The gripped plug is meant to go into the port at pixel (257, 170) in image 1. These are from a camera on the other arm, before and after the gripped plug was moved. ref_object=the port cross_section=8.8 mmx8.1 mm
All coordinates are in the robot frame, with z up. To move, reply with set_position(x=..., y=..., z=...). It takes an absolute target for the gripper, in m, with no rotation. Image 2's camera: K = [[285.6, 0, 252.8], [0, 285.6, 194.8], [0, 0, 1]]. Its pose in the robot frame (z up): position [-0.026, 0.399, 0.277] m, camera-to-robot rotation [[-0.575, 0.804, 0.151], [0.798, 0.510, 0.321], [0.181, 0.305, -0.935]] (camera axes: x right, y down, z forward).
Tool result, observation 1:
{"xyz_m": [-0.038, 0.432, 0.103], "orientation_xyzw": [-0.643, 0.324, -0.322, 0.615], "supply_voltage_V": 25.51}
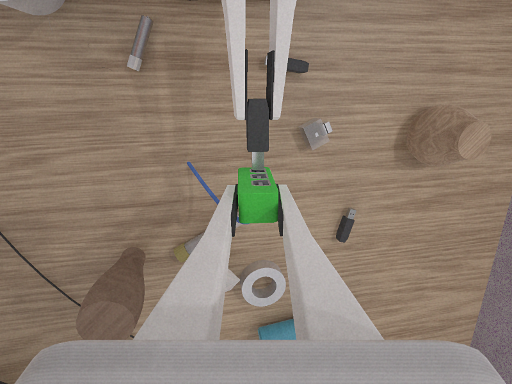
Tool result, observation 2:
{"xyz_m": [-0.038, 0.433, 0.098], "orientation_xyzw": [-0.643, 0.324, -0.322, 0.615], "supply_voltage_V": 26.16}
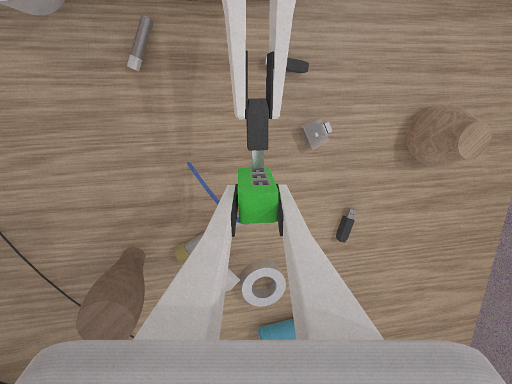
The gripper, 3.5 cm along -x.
set_position(x=-0.073, y=0.433, z=0.098)
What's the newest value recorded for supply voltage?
26.16 V
